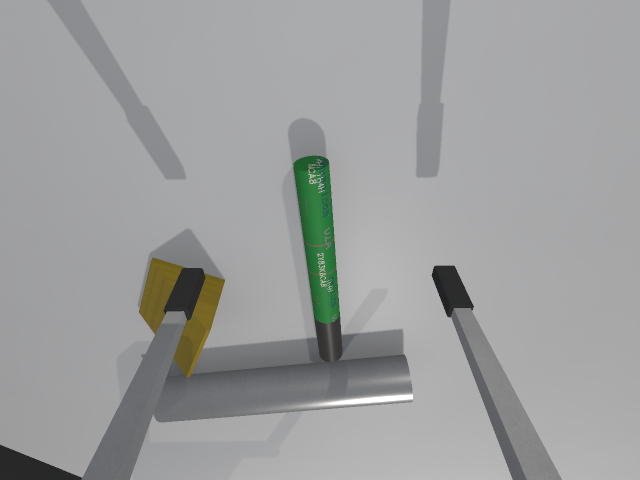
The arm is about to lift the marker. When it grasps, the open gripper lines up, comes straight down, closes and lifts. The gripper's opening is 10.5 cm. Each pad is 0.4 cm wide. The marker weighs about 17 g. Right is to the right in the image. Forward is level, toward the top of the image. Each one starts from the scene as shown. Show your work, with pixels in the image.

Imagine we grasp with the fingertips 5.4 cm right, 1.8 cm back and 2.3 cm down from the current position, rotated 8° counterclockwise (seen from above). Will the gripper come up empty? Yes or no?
Open fingertips: (322, 277) and (517, 256)
Their height above the table: 1.0 cm
Way in: a finger hits the marker at (322, 288).
Answer: Yes

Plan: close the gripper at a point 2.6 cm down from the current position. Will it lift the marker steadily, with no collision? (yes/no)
Open fingertips: (217, 238) and (419, 236)
Their height above the table: 0.7 cm
Way in: clear.
The fingers overlap it by 0.9 cm from their tips.
Width at the pads: 1.5 cm
Once gripped, the pads press on it about 5° from head-on.
Weight: about 17 g
Center of mass: (323, 278), 2.8 cm horizontally from the middle of where it's gripped
The pads can hold that.
Answer: yes

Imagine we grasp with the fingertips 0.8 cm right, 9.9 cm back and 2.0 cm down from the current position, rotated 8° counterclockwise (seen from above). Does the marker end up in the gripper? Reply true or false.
Open fingertips: (254, 367) and (408, 352)
Their height above the table: 1.3 cm
Way in: clear.
The fingers overlap it by 0.3 cm from their tips.
They meet a corner or a slope.
That's too steep for friction to hold.
Answer: false
